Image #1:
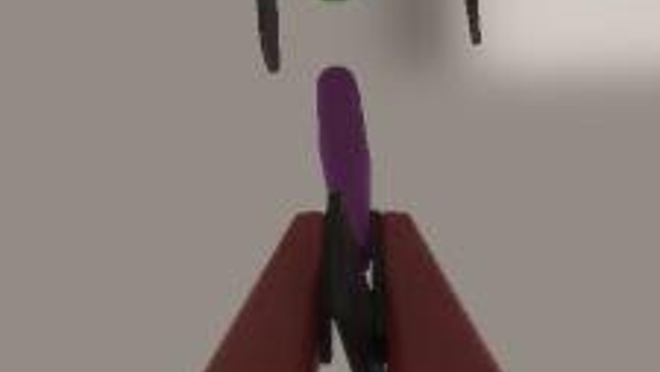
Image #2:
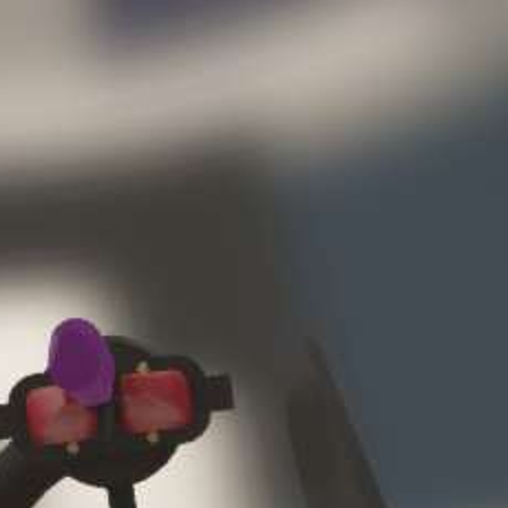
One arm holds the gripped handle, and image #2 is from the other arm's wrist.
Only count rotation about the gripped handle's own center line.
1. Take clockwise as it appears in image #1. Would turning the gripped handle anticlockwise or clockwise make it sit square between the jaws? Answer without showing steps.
clockwise
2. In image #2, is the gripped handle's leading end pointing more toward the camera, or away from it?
toward
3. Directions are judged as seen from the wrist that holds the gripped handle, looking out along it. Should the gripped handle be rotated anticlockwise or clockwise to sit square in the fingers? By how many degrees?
15° clockwise
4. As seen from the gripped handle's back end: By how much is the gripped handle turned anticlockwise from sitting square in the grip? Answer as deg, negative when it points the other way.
15
